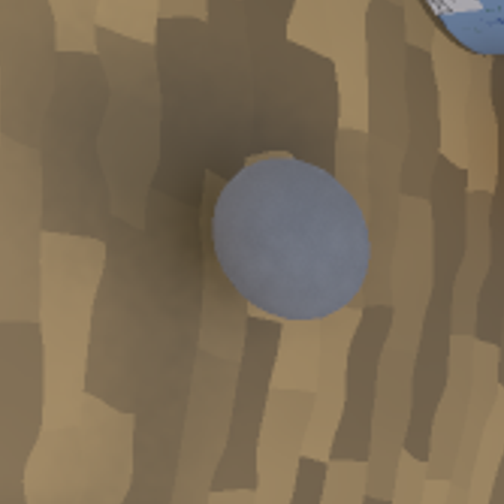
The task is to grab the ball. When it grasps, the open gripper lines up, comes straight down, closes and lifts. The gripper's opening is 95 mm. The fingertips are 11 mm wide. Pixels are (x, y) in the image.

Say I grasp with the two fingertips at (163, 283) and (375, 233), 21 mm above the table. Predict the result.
It's held firmly, and lifts cleanly.
